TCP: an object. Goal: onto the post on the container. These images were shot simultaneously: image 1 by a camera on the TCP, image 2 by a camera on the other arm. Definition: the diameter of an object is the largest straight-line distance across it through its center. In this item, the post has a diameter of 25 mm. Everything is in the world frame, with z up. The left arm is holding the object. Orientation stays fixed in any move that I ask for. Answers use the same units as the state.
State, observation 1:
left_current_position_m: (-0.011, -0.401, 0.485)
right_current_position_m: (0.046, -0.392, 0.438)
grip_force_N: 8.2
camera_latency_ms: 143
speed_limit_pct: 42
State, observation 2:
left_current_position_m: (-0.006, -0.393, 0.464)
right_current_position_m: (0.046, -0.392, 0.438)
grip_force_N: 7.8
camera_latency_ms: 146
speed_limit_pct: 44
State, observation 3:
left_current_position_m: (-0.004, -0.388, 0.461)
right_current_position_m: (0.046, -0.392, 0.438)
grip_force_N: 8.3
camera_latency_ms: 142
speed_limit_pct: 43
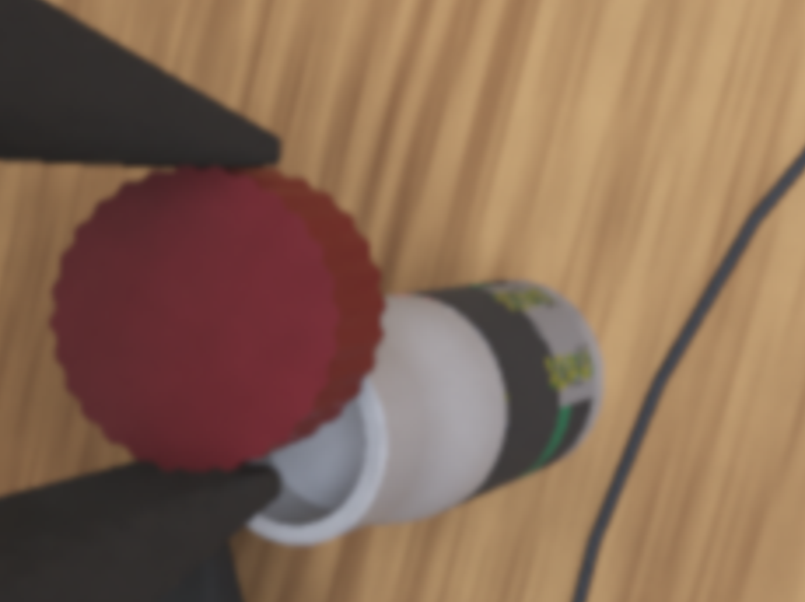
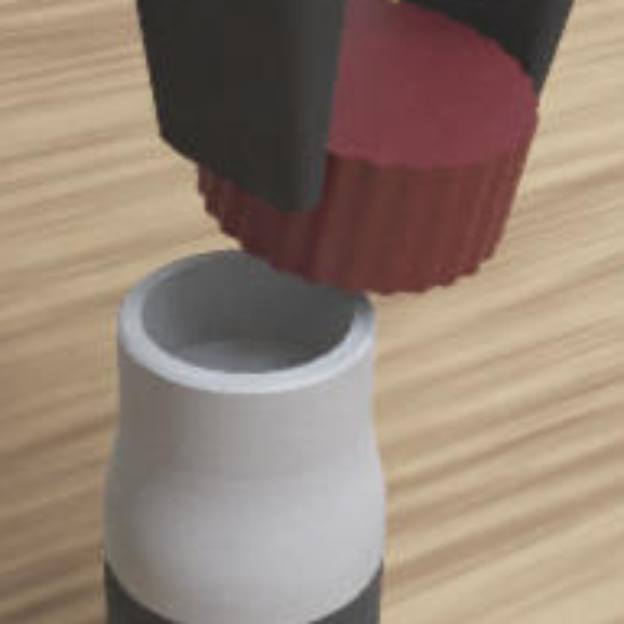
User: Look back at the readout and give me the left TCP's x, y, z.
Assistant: (-0.004, -0.388, 0.461)

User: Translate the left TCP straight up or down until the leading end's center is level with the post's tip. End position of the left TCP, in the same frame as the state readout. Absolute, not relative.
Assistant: (-0.004, -0.388, 0.454)

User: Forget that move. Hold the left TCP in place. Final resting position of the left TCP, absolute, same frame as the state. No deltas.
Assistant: (-0.004, -0.388, 0.461)
